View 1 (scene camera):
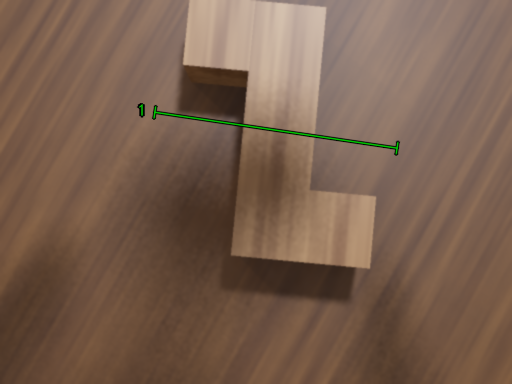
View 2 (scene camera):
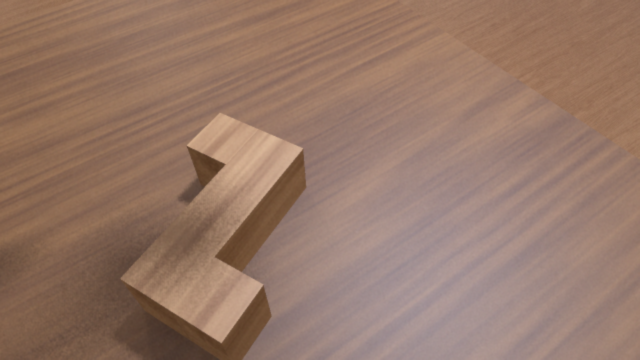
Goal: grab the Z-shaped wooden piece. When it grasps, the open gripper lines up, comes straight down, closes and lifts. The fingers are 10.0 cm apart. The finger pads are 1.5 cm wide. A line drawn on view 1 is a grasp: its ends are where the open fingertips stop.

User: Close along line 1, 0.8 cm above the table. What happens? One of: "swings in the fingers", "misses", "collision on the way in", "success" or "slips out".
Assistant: success
